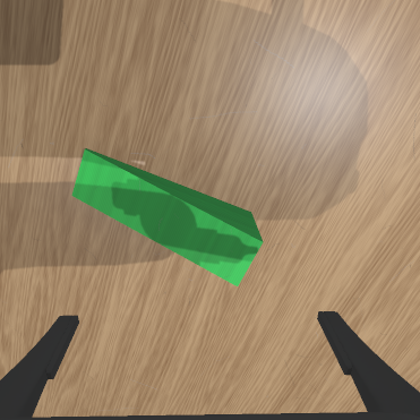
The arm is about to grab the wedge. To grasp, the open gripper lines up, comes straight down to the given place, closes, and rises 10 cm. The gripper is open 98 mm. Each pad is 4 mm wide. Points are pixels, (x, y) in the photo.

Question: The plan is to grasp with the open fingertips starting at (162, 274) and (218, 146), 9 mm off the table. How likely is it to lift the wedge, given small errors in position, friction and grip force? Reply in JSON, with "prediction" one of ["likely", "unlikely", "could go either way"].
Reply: {"prediction": "likely"}
